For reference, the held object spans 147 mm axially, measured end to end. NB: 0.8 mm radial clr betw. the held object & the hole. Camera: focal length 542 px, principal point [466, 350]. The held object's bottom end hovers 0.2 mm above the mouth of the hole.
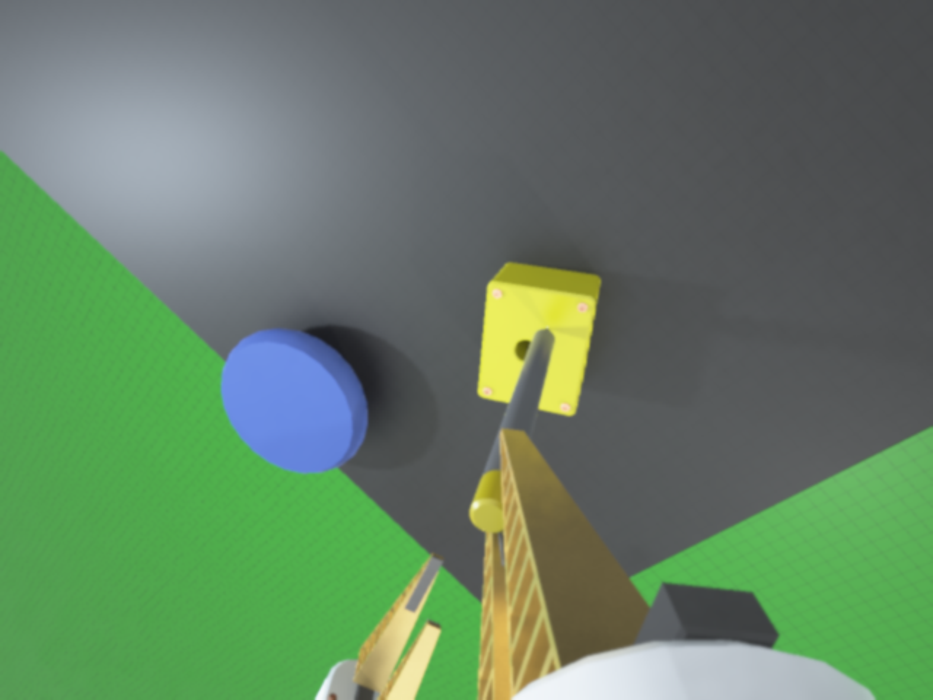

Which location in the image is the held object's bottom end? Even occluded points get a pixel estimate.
[547, 328]
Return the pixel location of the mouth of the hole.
[526, 351]
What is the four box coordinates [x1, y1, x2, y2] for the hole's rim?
[514, 340, 537, 362]
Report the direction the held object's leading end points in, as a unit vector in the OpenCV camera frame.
[0.24, -0.37, 0.90]
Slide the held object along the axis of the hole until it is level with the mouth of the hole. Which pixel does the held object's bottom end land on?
[547, 328]
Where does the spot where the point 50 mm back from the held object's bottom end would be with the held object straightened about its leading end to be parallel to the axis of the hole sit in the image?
[529, 370]
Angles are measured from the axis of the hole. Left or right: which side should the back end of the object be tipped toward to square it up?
Left
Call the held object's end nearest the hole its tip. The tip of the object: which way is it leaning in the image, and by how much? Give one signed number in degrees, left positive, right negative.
2.1°
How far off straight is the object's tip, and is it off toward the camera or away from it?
2.7°, away from the camera
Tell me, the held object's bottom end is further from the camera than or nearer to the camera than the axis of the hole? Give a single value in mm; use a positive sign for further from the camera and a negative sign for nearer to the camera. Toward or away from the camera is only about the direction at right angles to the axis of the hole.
-16.5
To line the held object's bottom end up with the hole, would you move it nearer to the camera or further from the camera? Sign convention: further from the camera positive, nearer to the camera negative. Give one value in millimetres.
+16.5
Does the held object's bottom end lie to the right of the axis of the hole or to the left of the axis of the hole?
Right
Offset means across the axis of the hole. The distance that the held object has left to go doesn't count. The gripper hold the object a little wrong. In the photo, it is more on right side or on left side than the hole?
Right side
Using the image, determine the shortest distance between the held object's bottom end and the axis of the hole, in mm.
17.2 mm
